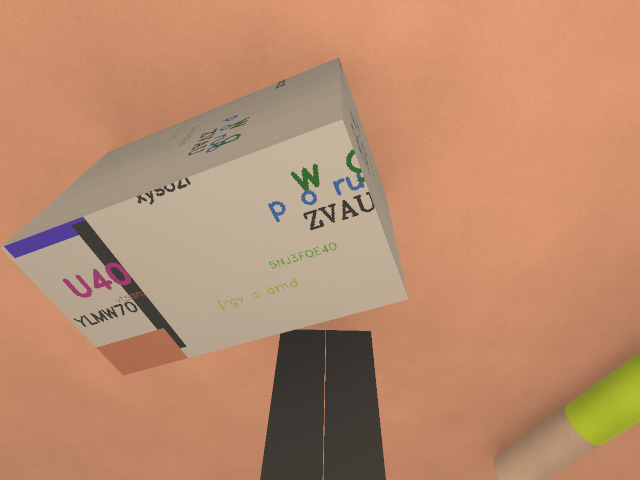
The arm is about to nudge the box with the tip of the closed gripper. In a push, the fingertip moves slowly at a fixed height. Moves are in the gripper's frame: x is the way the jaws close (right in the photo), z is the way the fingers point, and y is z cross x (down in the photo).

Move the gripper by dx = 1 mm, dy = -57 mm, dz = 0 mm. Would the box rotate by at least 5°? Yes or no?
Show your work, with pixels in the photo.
The push goes from (325, 354) to (331, 189).
In the photo, it goes mostly up.
The center of mass is at (233, 213). Projected to the push's height, it's at (240, 195).
The push's line passes right of the center of mass.
Pushing up, right of the center of mass, turns it counterclockwise.
Answer: Yes
